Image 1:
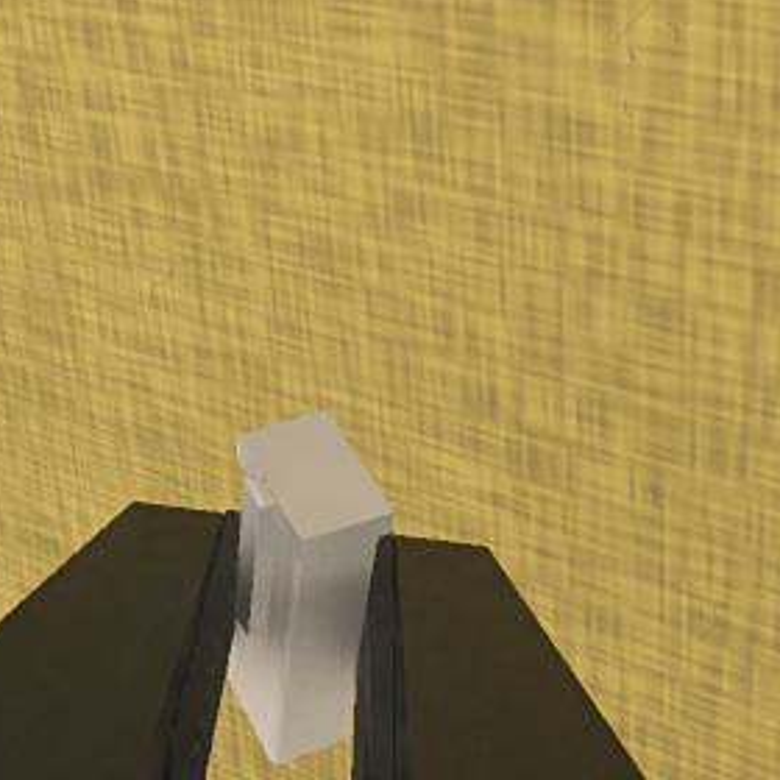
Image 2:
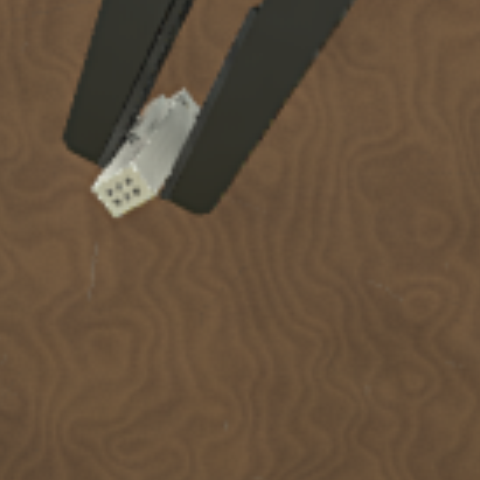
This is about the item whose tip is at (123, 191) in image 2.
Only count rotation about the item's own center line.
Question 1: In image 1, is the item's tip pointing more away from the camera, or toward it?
Away

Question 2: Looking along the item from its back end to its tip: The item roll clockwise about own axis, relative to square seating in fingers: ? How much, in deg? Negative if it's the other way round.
-30.8
